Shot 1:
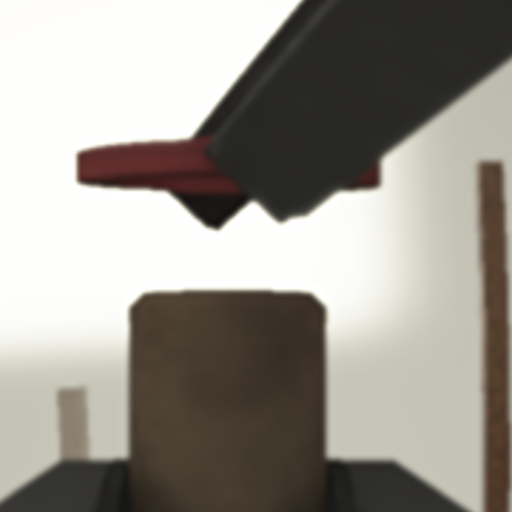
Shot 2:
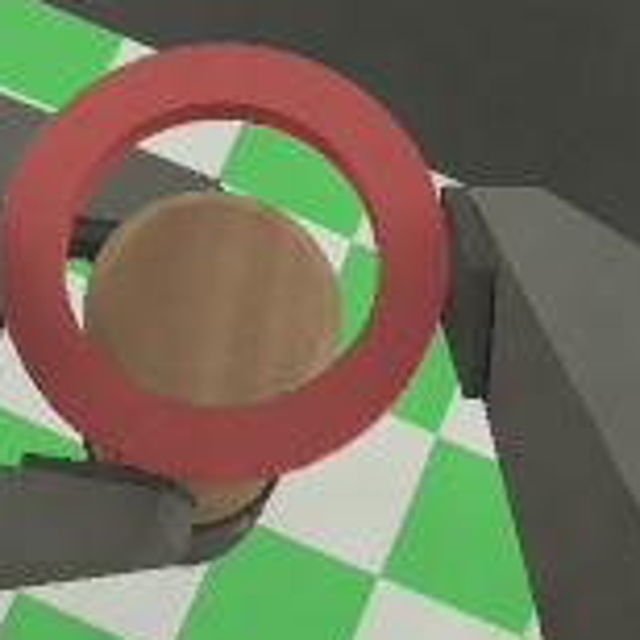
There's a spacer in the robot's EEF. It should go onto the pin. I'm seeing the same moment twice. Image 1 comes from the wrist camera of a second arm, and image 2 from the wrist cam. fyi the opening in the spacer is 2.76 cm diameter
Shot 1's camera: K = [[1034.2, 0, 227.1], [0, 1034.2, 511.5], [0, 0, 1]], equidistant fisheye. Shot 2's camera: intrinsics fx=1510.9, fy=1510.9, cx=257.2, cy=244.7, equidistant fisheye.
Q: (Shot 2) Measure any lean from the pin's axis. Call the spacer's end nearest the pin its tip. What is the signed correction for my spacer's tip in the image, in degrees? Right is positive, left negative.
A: -4°
